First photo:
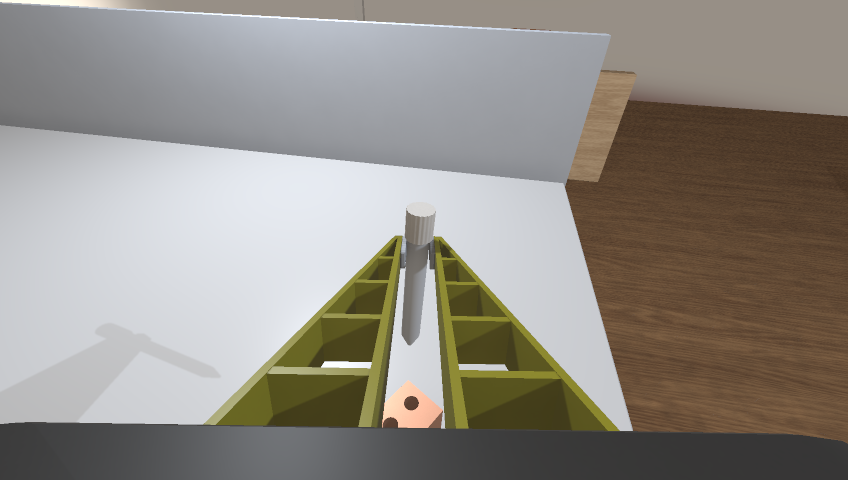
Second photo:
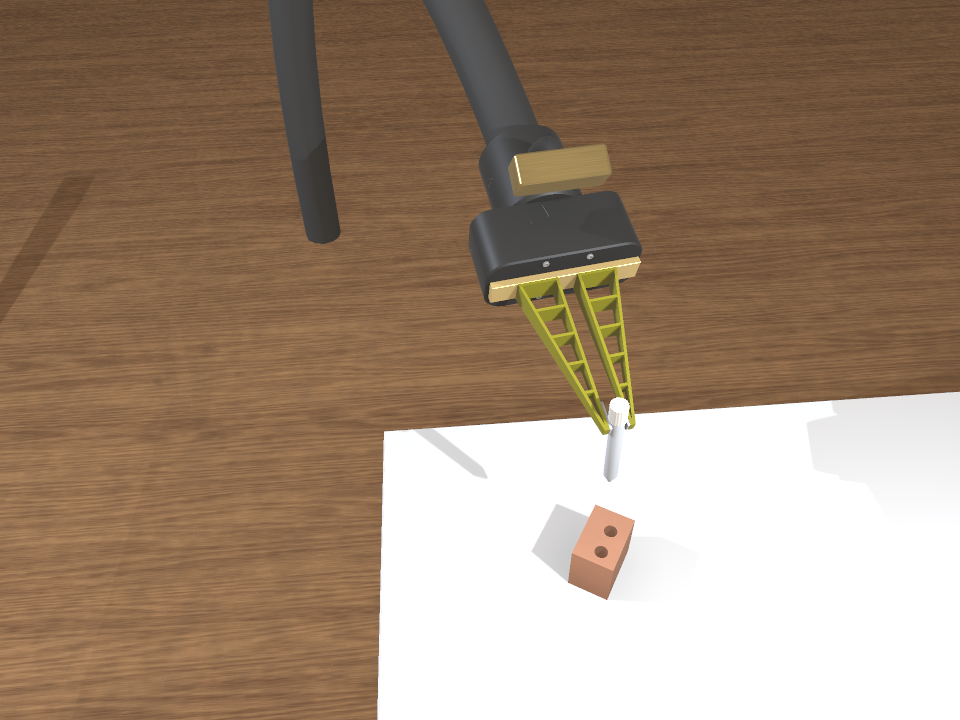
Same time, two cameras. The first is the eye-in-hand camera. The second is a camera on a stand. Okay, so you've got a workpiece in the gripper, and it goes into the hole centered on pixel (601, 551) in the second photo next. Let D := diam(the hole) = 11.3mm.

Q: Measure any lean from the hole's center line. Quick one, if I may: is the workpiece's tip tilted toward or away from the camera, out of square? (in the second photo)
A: Away
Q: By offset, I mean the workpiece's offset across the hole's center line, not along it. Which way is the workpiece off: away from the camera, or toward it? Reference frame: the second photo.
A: away
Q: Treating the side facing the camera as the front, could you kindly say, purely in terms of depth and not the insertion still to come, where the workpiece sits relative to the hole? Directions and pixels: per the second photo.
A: Behind it
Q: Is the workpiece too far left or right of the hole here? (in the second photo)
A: left
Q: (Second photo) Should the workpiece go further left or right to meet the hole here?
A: right
